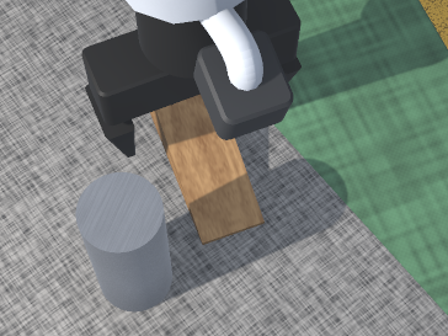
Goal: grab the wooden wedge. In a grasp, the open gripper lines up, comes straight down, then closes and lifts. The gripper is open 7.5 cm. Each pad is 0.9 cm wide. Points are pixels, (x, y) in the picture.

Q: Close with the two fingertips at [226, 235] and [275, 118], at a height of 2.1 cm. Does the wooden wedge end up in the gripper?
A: No
